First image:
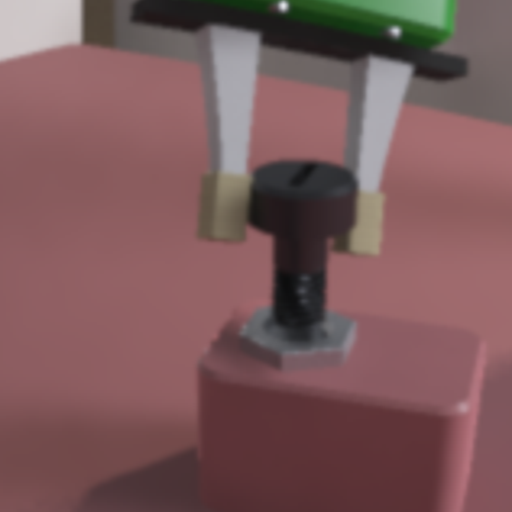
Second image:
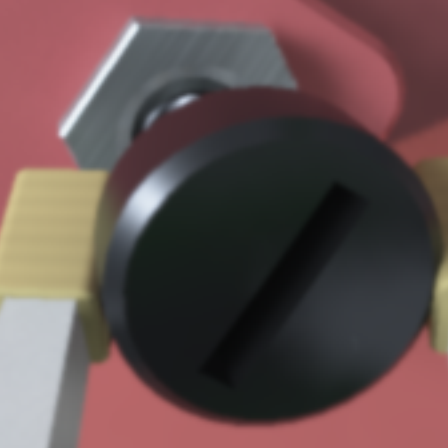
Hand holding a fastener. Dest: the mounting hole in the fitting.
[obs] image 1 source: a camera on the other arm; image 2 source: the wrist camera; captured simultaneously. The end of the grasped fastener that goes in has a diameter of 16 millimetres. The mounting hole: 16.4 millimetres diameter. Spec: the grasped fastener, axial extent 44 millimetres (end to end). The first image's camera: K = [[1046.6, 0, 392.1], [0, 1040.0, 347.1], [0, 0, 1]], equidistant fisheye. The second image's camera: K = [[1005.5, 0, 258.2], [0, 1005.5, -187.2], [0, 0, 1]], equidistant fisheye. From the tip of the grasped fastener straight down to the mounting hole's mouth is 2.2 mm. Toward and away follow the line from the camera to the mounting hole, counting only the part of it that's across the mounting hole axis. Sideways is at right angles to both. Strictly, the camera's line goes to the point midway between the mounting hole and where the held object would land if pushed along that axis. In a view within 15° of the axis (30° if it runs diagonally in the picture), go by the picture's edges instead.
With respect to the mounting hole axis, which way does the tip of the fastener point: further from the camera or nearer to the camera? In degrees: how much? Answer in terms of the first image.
0°
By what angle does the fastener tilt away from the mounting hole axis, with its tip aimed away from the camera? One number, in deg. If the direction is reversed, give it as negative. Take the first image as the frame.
0
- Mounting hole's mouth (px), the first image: (298, 326)
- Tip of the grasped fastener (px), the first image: (298, 319)
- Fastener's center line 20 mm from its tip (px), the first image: (300, 255)
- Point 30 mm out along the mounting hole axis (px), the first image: (302, 228)
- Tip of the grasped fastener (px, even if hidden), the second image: (199, 146)
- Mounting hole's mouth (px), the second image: (195, 141)
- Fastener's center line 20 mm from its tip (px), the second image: (230, 199)
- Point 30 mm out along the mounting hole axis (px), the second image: (241, 224)
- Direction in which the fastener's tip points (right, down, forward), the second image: [-0.22, 0.04, 0.98]
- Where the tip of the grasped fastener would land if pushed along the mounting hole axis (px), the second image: (197, 141)
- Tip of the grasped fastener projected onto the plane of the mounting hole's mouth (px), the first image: (298, 326)
